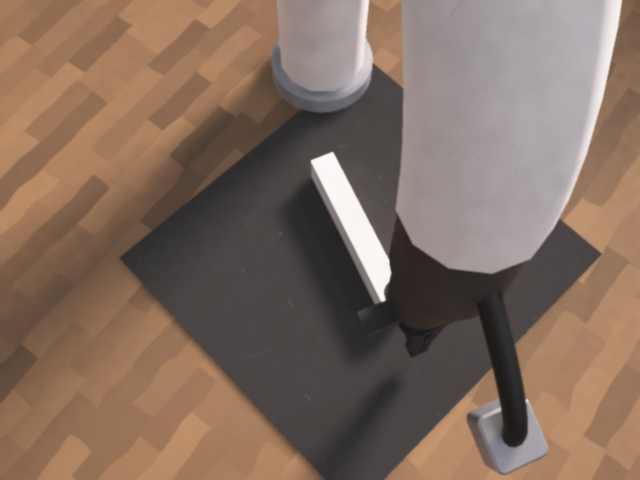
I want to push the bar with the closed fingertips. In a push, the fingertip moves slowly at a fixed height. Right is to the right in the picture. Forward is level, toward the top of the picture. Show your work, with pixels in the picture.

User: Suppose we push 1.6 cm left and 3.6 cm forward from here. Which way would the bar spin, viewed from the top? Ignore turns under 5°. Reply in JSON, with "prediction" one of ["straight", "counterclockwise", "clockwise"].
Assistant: Center of mass: (358, 235)
Path: (416, 347) to (393, 302)
The line of the push goes through the center of mass.
That leaves almost no lever to turn it.
Answer: {"prediction": "straight"}
